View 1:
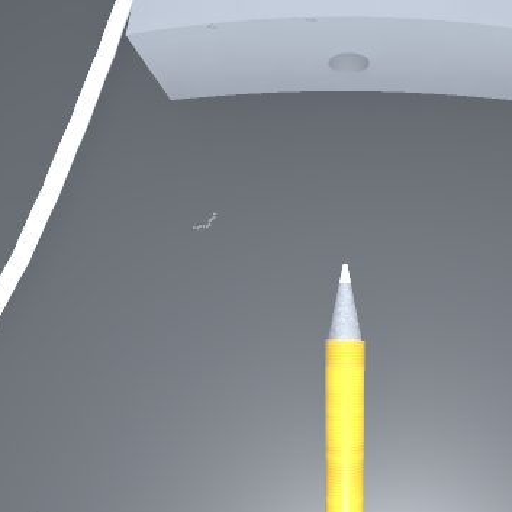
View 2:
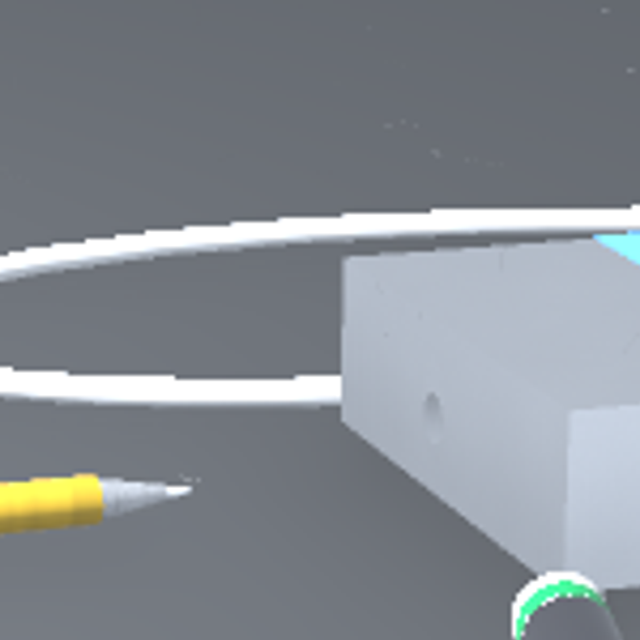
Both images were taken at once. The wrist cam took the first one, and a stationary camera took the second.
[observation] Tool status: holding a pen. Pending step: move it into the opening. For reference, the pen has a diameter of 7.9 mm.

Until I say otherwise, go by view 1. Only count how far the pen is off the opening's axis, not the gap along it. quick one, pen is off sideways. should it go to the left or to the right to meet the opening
to the right
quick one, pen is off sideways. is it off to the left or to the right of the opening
to the left
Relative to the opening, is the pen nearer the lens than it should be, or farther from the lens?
Farther
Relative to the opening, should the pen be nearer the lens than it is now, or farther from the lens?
Nearer
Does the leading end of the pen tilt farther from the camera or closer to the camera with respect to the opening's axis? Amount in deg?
0°
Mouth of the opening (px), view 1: [348, 63]
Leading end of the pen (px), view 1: [345, 264]
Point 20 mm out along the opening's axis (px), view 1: [349, 149]
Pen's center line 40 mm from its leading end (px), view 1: [344, 461]
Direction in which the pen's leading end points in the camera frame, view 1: [0.00, -1.00, 0.01]
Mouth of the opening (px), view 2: [433, 418]
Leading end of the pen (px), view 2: [188, 490]
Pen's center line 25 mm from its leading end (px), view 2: [37, 505]
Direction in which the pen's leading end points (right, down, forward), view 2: [0.91, -0.07, 0.40]
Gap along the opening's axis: 42 mm
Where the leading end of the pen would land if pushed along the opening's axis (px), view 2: [430, 466]
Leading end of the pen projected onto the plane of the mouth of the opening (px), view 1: [345, 82]
